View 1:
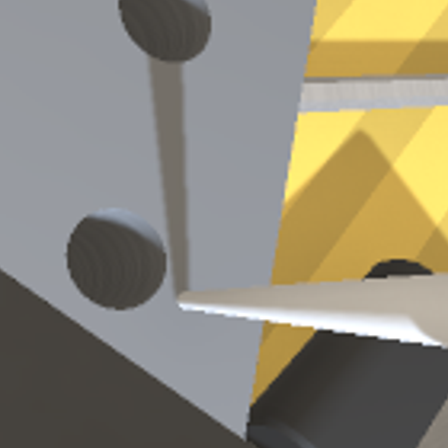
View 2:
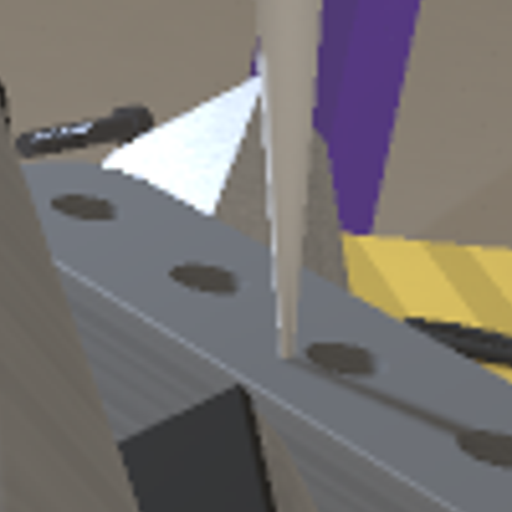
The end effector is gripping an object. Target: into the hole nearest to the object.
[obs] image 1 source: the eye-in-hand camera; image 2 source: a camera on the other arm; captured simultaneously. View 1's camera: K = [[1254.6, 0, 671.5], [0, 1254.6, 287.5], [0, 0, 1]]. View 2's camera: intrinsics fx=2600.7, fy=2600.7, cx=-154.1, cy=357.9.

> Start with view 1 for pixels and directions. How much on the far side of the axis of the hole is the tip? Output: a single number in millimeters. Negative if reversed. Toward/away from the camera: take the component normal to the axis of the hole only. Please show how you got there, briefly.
View 1: tip at (184, 300), hole at (118, 259)
View 2: tip at (286, 355), hole at (345, 358)
Let g be the gap along the axis, d the offset away from view 1's camera, and s the offset downward in view 1
s ≈ 5.7 mm
In view 1 it looks 5.2 mm out along the axis: 0.46 g + 0.89 d - 0.04 s = 5.2
In view 2 it looks -1.1 mm out along the axis: 0.94 g - 0.34 d + 0.11 s = -1.1
Solving: g = 0.3 mm, d = 5.9 mm
Answer: 5.9

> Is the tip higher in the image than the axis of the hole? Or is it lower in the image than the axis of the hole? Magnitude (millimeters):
5.7 mm lower

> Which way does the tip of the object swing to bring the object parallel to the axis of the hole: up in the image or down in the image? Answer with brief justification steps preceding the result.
Tip at (184, 300)
30 mm back along its center line: (387, 307)
If it were straight, that would be at (350, 269)
The difference has a component of 46.7 px down in the image
At about 10.6 px/mm, that's 46.7 / 10.6 = 4.4 mm
Its back end leans asin(4.4 / 30) = 8° that way, so its tip points up in the image
Answer: down

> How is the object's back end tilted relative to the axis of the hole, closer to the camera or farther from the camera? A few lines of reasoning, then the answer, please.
Tip at (184, 300)
30 mm back along its center line: (387, 307)
If it were straight, that would be at (350, 269)
The difference has a component of 30.3 px farther from the camera
At about 8.71 px/mm, that's 30.3 / 8.71 = 3.5 mm
Its back end leans asin(3.5 / 30) = 7° that way, so its tip points closer to the camera
Answer: farther
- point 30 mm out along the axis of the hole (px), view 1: (280, 219)
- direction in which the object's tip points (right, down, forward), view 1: [-0.85, -0.02, 0.52]
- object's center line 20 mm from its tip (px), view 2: (287, 207)
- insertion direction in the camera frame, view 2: [-0.12, 0.92, 0.38]
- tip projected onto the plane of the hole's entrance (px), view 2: (286, 357)
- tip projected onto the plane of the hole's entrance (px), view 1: (182, 300)

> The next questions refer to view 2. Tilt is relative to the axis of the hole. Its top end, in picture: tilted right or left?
left

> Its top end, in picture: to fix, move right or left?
right

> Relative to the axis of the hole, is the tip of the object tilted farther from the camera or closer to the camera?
farther
